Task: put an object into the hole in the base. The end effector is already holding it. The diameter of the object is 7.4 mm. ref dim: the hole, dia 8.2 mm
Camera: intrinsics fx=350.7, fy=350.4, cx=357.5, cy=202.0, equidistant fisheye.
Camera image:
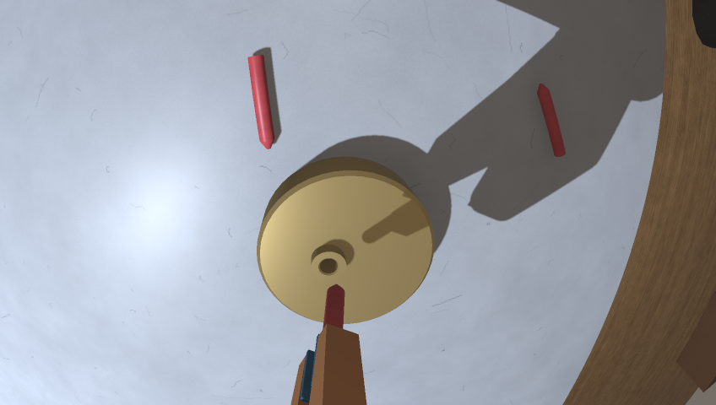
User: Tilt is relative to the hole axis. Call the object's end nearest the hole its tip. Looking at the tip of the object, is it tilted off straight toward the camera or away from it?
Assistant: Toward
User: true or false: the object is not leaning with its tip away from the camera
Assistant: true
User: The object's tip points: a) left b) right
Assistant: b
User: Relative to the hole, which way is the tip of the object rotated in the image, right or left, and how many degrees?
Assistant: Right, 7 degrees
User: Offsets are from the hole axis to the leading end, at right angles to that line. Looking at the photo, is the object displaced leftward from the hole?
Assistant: No
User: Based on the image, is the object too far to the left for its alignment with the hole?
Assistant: No
